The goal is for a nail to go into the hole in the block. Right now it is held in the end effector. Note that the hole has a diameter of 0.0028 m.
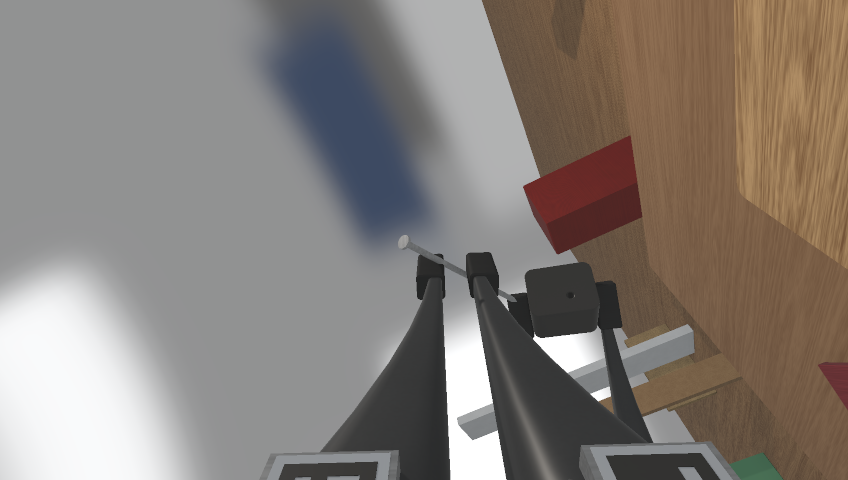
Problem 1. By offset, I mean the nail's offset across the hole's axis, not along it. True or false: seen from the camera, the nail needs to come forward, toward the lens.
False

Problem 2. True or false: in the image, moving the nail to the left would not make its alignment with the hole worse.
False

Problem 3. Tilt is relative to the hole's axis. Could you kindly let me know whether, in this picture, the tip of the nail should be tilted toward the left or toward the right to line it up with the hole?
The tip should be tilted toward the left.

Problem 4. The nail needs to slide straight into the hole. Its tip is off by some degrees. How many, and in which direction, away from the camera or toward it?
5 degrees, away from the camera.
